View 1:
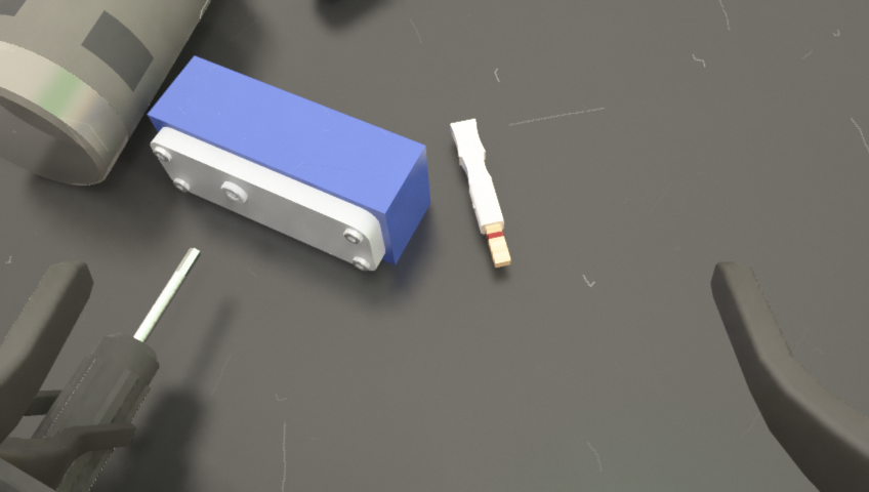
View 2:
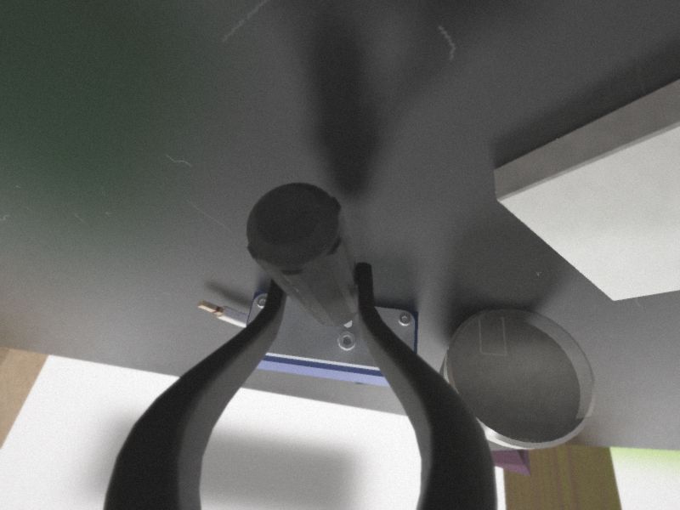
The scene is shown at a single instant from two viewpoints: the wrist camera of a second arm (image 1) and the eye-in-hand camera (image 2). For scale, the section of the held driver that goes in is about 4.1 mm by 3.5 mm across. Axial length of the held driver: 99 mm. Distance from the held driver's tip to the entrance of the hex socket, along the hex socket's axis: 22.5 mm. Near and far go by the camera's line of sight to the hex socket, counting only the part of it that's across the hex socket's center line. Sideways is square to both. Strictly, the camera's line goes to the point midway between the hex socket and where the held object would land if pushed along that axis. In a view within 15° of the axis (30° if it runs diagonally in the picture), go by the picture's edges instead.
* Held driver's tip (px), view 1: (195, 250)
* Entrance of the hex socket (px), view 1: (232, 195)
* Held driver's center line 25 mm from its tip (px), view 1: (155, 313)
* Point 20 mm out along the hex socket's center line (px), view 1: (199, 242)
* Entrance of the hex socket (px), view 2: (347, 340)
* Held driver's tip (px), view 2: (348, 323)
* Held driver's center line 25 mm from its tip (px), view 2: (340, 309)
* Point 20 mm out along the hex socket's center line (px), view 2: (347, 328)
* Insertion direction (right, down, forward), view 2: [0.02, 0.47, 0.88]
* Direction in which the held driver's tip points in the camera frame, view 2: [0.14, 0.39, 0.91]
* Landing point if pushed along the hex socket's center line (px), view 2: (347, 336)
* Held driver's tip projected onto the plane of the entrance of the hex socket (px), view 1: (233, 197)
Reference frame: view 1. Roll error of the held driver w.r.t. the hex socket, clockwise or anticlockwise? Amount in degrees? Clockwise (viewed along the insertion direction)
Unclear from this view: probably between 25° clockwise and 4° anticlockwise. I'd look again from closer, or from another side.
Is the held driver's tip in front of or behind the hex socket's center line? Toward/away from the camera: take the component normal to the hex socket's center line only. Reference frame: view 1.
Behind
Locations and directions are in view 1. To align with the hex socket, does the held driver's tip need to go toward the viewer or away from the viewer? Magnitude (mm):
1.6 mm toward
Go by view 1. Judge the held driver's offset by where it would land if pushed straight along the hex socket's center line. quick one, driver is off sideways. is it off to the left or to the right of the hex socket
to the right
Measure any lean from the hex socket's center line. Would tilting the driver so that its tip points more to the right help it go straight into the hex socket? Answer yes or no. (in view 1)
yes
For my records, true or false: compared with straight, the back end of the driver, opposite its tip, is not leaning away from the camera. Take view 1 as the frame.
True
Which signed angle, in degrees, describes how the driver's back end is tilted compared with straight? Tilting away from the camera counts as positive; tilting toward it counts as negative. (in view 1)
-8°
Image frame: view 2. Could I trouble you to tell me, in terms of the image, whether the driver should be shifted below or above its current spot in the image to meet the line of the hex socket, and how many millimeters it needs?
Below, 1.6 mm
